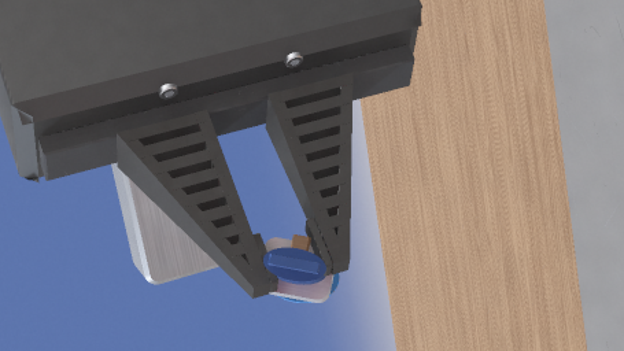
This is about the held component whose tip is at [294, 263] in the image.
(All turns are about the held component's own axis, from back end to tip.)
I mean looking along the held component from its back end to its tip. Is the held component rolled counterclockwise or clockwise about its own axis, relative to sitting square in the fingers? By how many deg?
Counterclockwise, 28.1°

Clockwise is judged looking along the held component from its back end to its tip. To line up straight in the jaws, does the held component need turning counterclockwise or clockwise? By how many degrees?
Clockwise, 28.1°

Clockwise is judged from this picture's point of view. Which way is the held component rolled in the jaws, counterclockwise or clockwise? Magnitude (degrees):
Clockwise, 28.1°

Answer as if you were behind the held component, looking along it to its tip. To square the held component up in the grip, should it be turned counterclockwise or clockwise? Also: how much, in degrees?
Clockwise, 28.1°
